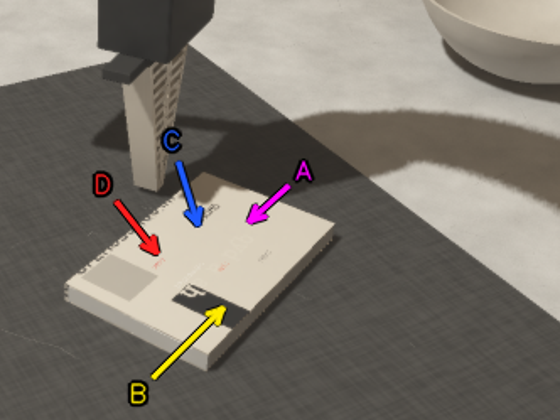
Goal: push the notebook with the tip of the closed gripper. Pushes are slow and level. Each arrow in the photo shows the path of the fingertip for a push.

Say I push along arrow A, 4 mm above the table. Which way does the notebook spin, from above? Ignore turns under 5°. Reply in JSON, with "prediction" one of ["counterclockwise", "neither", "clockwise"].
{"prediction": "neither"}
